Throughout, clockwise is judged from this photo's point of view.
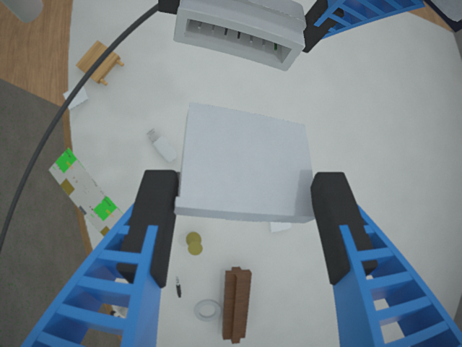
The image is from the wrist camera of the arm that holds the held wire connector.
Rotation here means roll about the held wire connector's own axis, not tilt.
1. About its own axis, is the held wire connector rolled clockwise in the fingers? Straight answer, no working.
yes

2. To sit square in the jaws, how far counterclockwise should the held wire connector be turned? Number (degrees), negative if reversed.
+16
